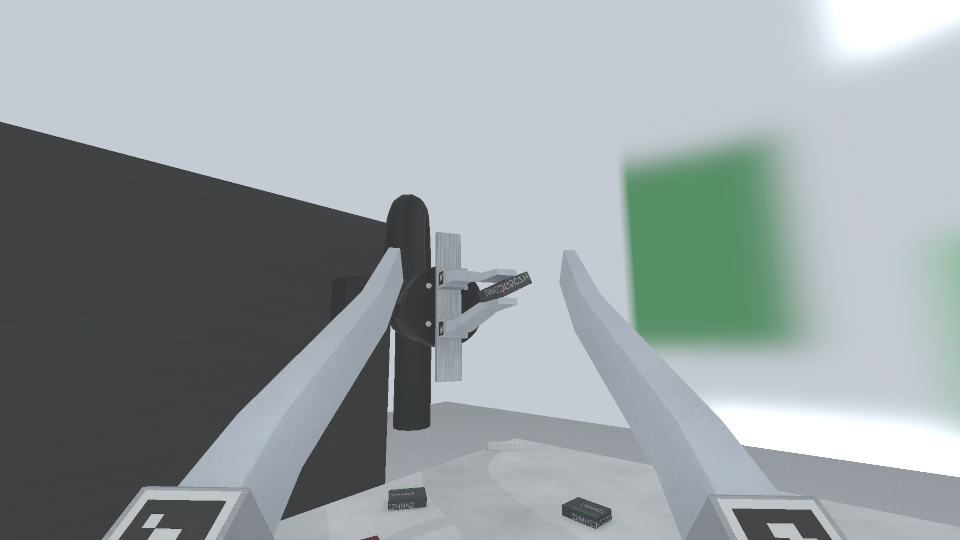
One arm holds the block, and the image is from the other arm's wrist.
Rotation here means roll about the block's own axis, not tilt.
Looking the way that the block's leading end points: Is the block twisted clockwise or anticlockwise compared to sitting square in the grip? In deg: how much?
Clockwise, 25°
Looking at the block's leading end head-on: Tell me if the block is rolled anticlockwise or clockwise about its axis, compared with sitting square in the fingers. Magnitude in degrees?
Anticlockwise, 25°
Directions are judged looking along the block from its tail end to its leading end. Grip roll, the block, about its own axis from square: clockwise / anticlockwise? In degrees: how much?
Clockwise, 25°
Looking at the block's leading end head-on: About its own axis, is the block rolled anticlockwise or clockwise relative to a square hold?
Anticlockwise
